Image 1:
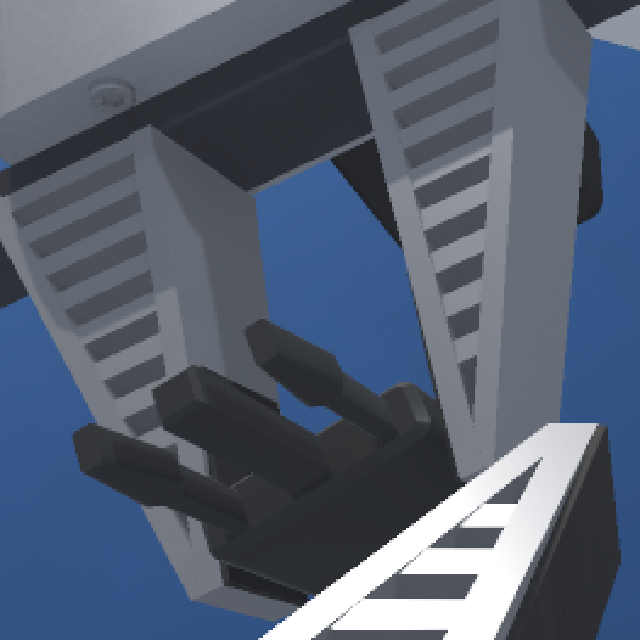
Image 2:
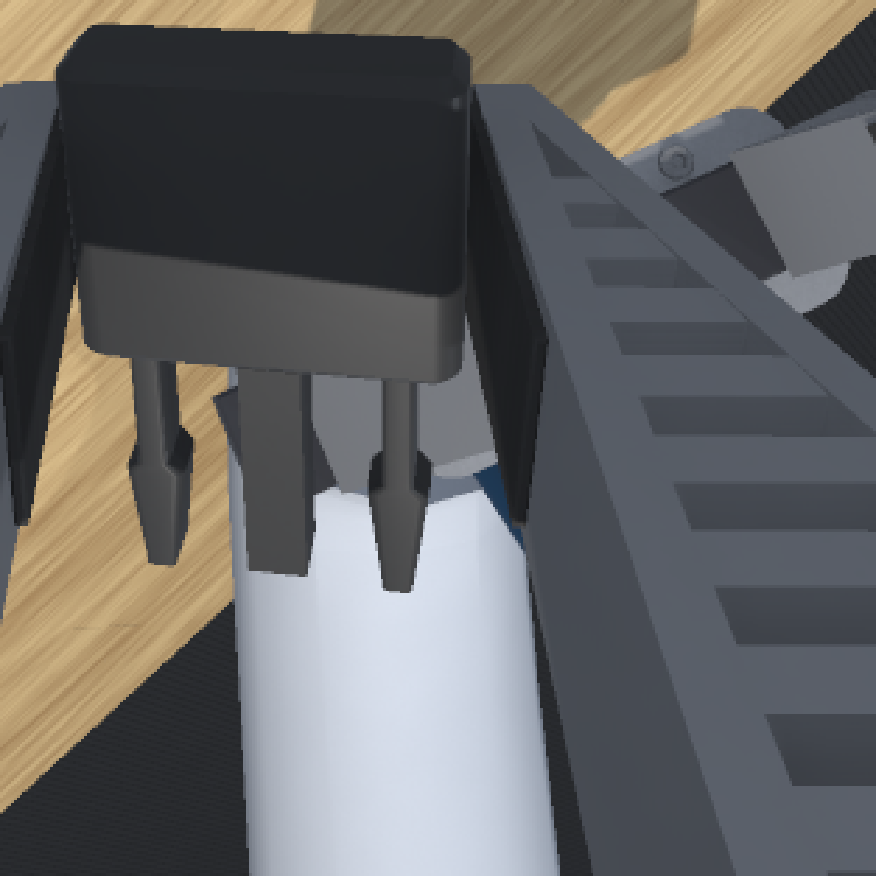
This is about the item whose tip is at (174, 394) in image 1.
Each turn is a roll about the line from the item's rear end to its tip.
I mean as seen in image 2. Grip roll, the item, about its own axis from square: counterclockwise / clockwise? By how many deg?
clockwise, 10°
